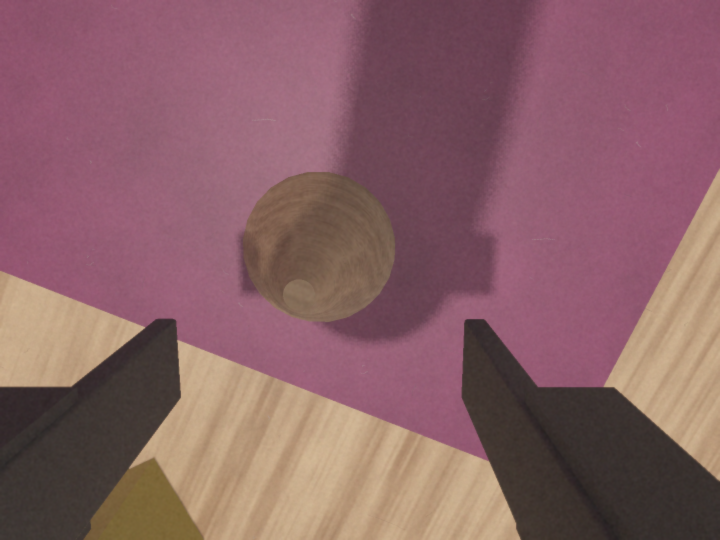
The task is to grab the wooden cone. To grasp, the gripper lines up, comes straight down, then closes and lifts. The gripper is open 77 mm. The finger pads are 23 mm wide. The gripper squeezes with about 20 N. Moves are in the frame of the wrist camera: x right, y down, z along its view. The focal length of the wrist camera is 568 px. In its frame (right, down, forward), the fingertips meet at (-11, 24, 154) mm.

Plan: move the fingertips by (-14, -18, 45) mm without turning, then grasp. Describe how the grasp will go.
It's held firmly, and lifts cleanly.

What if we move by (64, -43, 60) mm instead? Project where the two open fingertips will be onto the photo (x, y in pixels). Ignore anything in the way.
(400, 219) and (604, 219)
